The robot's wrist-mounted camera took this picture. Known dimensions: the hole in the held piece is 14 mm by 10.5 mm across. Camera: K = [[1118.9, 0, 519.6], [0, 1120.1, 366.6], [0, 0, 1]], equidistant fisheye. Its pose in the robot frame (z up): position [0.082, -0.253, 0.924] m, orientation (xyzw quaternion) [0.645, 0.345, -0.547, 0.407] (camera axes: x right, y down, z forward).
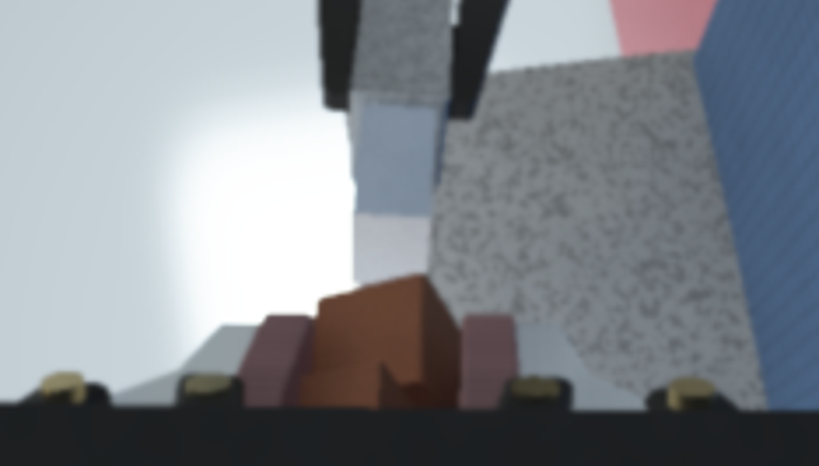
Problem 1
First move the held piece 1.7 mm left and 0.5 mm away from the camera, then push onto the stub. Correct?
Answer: Not yet. Swing the held piece's back end 2° towards the camera, pivoting on its leading end. Roll it 25° clockwise, as seen from its back end. Then make that move, and push it straight on.
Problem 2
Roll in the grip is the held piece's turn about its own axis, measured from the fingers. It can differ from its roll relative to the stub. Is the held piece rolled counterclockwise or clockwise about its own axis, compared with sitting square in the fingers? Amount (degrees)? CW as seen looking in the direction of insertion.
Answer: Counterclockwise, 21°
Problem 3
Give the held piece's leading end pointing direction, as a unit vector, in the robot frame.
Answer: [-0.98, -0.16, -0.14]
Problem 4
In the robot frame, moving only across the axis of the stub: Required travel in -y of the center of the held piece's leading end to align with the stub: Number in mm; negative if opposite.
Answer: 0.3
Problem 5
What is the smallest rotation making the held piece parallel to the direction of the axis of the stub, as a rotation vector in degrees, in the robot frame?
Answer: [0, 0, 2]
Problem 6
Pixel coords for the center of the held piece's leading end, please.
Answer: [397, 325]
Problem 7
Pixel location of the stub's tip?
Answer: [388, 252]
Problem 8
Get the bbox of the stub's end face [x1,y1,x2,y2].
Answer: [349, 213, 431, 289]
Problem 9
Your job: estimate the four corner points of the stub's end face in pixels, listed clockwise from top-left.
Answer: [350, 213], [431, 218], [424, 289], [349, 285]
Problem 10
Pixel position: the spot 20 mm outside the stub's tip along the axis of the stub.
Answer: [380, 377]
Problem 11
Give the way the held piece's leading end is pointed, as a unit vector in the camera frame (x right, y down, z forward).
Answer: [-0.02, -0.82, 0.57]
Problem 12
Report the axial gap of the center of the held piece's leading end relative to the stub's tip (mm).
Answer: 12.5 mm
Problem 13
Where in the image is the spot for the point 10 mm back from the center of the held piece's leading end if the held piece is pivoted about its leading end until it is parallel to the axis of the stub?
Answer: [394, 392]
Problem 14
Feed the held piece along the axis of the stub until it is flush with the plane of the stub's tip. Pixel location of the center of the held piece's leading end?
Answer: [402, 250]
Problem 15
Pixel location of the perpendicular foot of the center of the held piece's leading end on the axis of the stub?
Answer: [383, 327]
